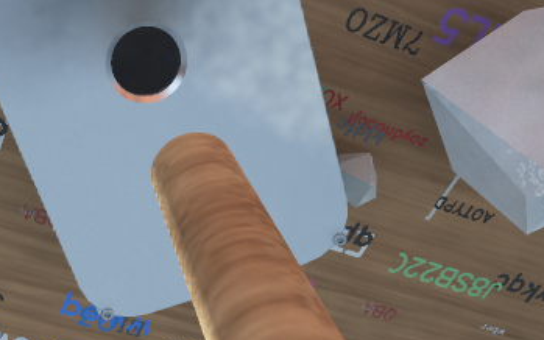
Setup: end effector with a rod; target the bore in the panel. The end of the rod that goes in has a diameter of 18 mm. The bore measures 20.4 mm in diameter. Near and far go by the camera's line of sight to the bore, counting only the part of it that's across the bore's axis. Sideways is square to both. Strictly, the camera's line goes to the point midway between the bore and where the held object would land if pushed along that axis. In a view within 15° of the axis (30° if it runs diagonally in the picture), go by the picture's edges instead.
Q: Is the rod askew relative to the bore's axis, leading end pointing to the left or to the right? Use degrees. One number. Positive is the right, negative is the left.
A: -1
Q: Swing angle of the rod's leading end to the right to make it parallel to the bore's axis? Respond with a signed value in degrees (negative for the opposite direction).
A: 1
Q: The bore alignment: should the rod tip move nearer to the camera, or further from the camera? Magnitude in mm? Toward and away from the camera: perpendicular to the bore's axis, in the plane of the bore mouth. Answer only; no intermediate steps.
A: 9.2 mm nearer
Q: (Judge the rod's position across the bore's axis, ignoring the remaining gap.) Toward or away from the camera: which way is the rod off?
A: Away from the camera
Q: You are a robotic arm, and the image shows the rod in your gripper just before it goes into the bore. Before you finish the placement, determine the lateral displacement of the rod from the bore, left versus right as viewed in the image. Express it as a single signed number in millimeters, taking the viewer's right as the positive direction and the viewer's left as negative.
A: +0.7 mm
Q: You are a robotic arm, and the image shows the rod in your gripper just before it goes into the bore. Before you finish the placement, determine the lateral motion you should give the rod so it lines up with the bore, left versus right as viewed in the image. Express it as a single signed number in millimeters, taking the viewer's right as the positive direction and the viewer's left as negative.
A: -0.7 mm
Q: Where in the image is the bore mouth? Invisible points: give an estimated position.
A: (146, 63)
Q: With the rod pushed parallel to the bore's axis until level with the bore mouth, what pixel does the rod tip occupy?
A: (159, 90)
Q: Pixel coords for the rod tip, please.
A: (192, 171)
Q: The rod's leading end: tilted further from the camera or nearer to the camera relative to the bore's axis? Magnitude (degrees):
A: 6 degrees nearer
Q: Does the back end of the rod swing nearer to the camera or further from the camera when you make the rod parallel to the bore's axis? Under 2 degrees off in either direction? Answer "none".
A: nearer
